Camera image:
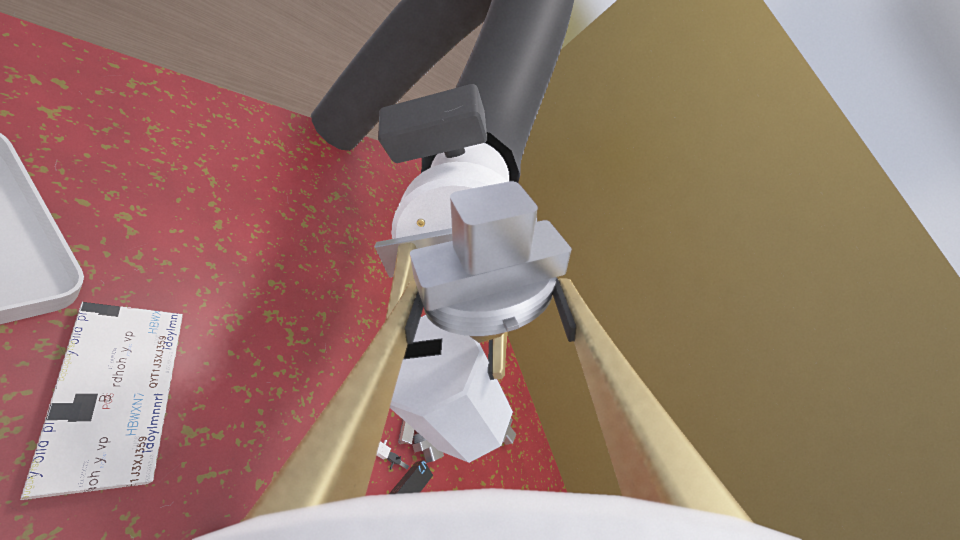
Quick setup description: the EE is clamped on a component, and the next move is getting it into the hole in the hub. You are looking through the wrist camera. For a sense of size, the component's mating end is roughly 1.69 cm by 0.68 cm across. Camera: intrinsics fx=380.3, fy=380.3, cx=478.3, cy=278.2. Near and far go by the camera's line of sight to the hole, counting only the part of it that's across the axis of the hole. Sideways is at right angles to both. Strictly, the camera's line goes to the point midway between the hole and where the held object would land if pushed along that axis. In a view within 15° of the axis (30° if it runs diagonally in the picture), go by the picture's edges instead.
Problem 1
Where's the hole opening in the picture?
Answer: (420, 349)
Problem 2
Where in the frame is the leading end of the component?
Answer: (488, 336)
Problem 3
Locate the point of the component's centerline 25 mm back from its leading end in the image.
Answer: (489, 289)
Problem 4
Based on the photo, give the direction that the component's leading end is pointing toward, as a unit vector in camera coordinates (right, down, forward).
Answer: [-0.01, 0.71, 0.71]
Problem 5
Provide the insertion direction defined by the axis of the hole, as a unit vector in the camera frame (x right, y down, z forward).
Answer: [0.24, 0.62, 0.75]
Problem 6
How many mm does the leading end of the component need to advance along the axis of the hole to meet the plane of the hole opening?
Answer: 2.8 mm
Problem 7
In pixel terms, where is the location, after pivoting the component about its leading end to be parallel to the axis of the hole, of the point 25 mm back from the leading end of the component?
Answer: (470, 296)
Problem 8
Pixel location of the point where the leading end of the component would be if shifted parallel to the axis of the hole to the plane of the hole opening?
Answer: (489, 340)
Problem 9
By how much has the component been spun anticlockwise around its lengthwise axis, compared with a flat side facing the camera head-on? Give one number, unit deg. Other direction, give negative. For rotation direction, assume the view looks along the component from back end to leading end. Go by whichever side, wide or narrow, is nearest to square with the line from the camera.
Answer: 23
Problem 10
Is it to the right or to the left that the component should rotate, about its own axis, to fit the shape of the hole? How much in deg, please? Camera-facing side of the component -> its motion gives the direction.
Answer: 21 degrees left
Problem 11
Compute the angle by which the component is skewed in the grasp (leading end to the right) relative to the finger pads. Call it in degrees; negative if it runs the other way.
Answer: -2
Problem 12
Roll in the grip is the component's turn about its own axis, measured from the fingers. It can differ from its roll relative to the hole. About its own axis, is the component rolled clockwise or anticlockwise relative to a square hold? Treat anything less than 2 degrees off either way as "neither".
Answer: Anticlockwise
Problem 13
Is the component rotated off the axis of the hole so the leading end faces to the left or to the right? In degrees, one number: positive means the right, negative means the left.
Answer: -15
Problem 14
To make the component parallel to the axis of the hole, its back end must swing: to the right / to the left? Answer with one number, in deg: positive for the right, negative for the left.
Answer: -15
